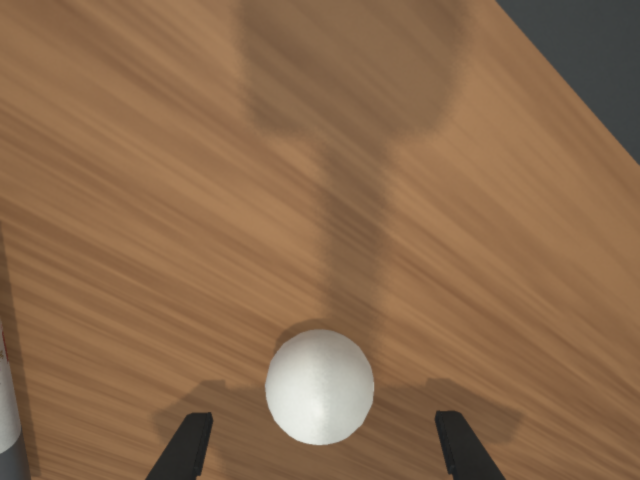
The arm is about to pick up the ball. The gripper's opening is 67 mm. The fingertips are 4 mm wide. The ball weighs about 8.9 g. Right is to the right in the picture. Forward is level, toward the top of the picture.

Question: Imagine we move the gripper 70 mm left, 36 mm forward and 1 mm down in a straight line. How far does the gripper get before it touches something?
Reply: About 22 mm
